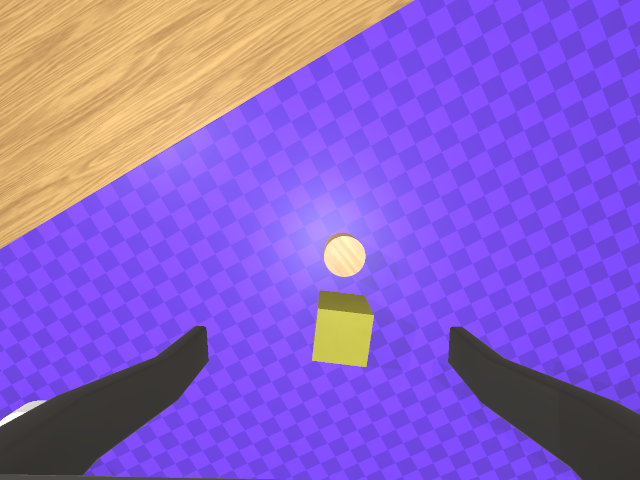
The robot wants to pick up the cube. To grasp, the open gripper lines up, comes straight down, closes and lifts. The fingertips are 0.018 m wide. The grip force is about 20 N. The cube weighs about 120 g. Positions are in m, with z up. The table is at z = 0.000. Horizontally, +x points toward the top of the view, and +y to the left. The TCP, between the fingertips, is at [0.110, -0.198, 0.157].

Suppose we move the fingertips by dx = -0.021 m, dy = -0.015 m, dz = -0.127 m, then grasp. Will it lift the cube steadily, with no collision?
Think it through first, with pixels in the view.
Open fingertips: [286, 293] and [396, 293]
Their height above the table: 0.030 m
Way in: clear.
The fingers overlap it by 0.021 m from their tips.
They meet a corner or a slope.
That's too steep for friction to hold.
Answer: No.
